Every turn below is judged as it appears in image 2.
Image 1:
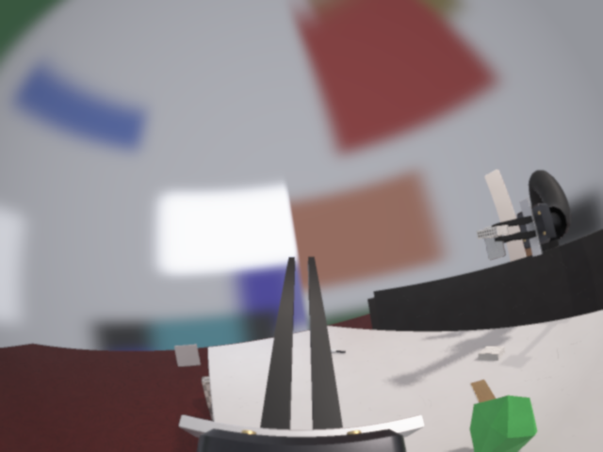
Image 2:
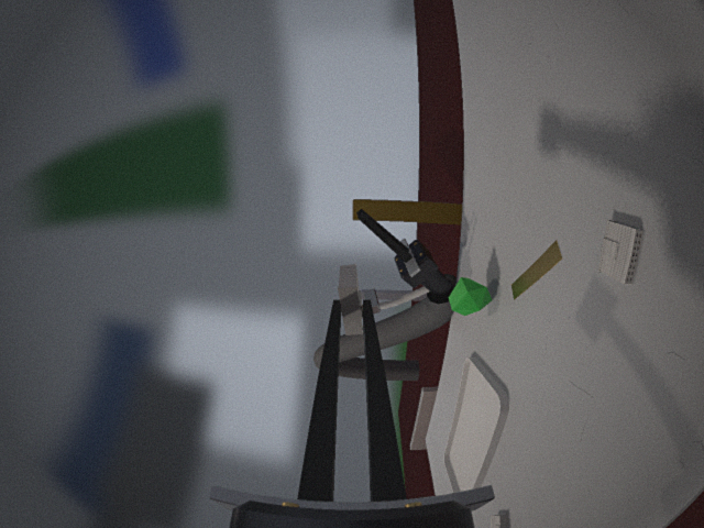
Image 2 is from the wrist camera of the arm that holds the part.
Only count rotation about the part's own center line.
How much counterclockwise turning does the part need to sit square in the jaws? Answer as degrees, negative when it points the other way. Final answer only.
-6

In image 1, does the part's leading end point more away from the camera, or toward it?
Toward
